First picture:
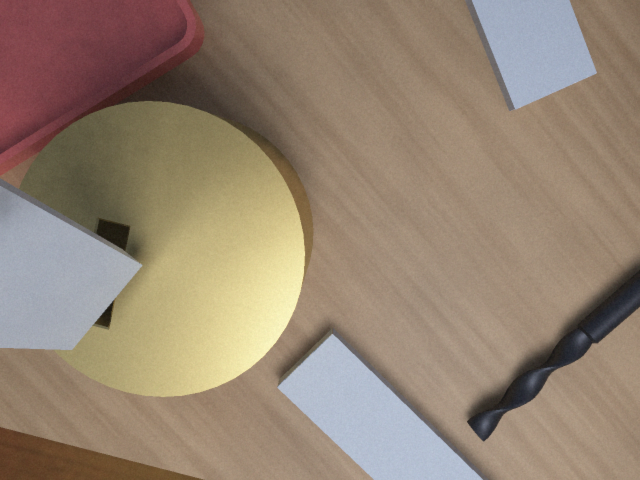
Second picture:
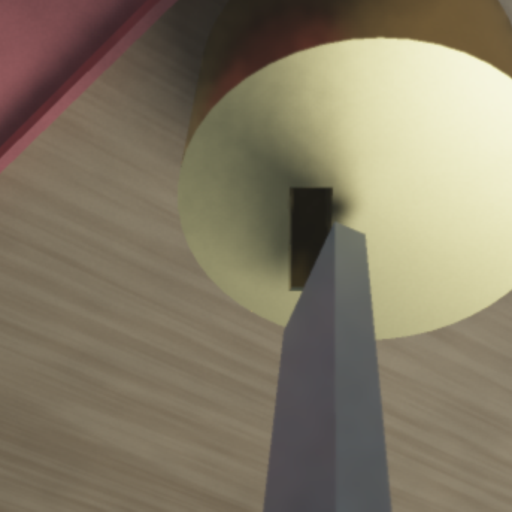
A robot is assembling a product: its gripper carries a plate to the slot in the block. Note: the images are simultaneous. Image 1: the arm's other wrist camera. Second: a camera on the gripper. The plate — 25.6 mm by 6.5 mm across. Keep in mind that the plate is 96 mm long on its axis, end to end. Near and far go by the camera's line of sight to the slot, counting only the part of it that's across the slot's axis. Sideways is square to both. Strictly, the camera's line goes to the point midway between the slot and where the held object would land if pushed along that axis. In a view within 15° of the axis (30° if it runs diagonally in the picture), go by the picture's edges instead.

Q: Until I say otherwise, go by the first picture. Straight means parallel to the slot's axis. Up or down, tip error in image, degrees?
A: Down 16°
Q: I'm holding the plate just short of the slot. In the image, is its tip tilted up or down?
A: Down
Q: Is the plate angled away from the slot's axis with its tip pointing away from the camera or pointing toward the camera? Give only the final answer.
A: Away
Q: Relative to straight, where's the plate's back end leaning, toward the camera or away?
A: It's leaning toward the camera.
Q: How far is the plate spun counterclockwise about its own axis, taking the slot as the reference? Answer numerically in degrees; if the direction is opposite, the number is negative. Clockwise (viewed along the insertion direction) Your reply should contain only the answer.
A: -23
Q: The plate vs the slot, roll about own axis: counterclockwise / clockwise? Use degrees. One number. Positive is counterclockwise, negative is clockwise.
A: -23
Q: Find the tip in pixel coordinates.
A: [97, 298]
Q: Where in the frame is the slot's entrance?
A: [103, 274]
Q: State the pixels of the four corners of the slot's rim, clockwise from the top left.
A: [98, 219], [128, 227], [107, 327], [78, 320]
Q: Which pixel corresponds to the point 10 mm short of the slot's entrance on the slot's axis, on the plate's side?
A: [86, 282]
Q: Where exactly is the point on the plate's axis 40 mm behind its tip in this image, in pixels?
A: [17, 276]
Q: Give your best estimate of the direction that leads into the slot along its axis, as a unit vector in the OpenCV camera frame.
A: [0.04, -0.14, 0.99]
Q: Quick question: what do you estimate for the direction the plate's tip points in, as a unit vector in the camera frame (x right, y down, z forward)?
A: [-0.02, 0.20, 0.98]
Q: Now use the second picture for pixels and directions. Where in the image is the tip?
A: [323, 283]
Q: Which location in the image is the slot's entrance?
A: [309, 241]
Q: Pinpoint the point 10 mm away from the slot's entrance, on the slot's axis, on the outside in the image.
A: [310, 276]
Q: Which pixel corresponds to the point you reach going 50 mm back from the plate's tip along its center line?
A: [320, 435]
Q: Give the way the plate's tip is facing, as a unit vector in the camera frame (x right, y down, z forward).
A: [0.03, -0.29, 0.96]
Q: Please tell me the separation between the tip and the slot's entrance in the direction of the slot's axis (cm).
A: 0.78 cm
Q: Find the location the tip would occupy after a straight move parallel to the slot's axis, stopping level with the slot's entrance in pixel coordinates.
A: [323, 255]
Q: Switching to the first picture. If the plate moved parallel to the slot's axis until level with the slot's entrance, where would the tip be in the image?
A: [110, 291]
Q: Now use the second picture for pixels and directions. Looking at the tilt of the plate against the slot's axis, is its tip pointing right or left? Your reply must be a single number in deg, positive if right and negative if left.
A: +1
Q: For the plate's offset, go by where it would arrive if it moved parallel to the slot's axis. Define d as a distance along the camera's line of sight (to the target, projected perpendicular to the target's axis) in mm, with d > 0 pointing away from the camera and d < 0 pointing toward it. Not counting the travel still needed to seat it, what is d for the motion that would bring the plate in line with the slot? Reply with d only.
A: -3.9
